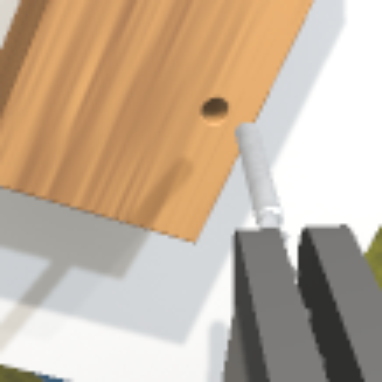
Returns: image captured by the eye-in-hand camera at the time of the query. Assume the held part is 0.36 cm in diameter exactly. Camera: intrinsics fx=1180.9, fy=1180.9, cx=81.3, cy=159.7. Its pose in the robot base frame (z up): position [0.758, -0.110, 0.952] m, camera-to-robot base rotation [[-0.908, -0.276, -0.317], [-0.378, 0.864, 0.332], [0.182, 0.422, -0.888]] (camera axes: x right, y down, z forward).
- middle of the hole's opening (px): (215, 111)
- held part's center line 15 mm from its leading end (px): (258, 175)
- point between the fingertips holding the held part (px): (284, 273)
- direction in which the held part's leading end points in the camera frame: [0.02, -0.43, 0.90]
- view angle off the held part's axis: 25°
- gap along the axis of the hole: 11.4 mm
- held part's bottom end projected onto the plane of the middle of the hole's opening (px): (224, 103)

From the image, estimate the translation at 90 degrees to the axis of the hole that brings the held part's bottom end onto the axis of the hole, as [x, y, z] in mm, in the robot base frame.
[0.9, 1.8, 0.0]

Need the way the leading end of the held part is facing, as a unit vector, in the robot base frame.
[-0.19, -0.08, -0.98]

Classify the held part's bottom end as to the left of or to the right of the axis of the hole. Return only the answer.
right

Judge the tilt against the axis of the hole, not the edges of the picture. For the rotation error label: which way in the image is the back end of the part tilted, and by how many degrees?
Left, 12°

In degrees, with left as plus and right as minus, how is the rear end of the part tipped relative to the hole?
+12°

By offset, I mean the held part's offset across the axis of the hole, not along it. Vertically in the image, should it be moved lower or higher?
Lower

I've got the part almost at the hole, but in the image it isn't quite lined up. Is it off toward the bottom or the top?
top
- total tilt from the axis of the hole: 12°
